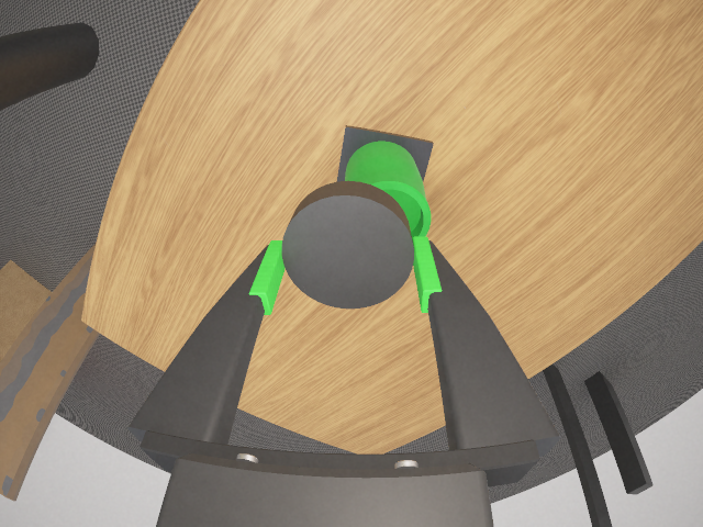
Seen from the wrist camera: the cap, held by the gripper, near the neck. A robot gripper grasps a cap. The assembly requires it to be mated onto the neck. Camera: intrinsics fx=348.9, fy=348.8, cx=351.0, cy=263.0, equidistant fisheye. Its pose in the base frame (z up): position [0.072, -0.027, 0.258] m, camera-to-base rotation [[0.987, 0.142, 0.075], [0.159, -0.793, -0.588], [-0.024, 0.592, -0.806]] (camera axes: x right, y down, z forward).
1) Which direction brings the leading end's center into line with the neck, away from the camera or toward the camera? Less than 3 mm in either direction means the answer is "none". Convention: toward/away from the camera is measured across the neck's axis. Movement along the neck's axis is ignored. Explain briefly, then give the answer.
Leading end at (349, 238), neck at (388, 222)
Gap along the axis ≈ 43.5 mm
Pushed straight on, it lands at (351, 197)
Its miss has a component of 26.6 px toward the camera
Scale that way ≈ 1.54 px/mm
Offset = 26.6 / 1.54 = 17.3 mm
=> away
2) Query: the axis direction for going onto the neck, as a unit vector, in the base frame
[0.00, 0.00, -1.00]
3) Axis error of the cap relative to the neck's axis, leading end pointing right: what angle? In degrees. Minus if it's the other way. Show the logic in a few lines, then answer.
Leading end at (349, 238)
10 mm back along its center line: (348, 249)
If it were straight, that would be at (349, 250)
The difference has a component of 0.7 px left
At about 2.31 px/mm, that's 0.7 / 2.31 = 0.3 mm
Its tail end leans asin(0.3 / 10) = 2° that way, so its leading end points right
=> 2
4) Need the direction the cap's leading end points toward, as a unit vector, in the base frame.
[0.04, -0.05, -1.00]
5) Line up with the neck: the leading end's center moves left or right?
right
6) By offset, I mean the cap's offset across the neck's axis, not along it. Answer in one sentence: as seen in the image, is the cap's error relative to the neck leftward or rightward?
Its error is leftward.
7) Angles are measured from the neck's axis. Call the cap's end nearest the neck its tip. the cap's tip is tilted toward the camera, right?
no
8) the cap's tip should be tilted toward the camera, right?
yes
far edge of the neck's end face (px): (388, 256)
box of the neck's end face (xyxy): [345, 183, 429, 256]
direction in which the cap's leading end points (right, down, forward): [0.06, -0.54, 0.84]
